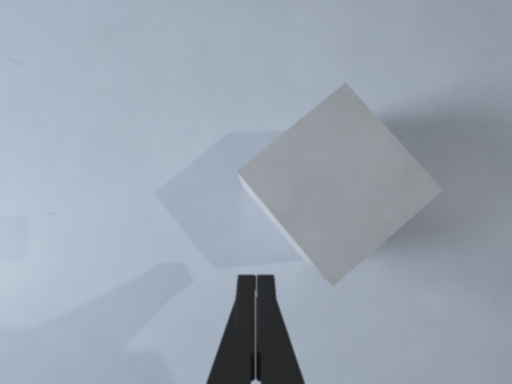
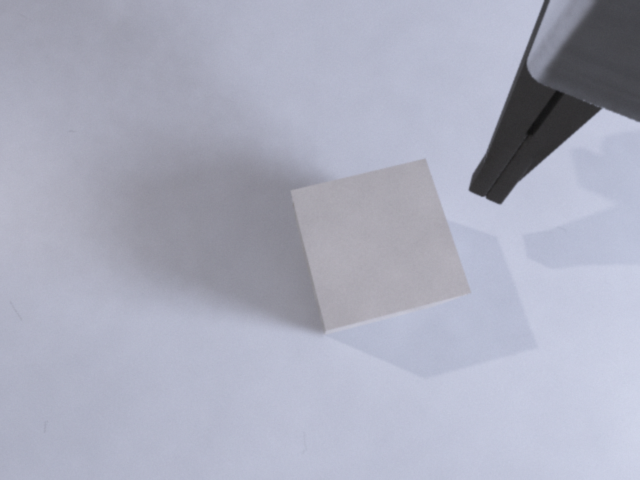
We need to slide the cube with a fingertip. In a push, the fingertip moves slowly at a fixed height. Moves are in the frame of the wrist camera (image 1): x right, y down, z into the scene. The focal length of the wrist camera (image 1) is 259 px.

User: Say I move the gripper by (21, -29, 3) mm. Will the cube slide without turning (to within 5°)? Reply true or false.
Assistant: true

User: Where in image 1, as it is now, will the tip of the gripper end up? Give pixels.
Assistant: (311, 209)

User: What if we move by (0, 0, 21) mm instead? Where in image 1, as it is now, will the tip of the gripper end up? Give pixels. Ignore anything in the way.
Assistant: (256, 269)

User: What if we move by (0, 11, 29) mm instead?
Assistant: (256, 288)
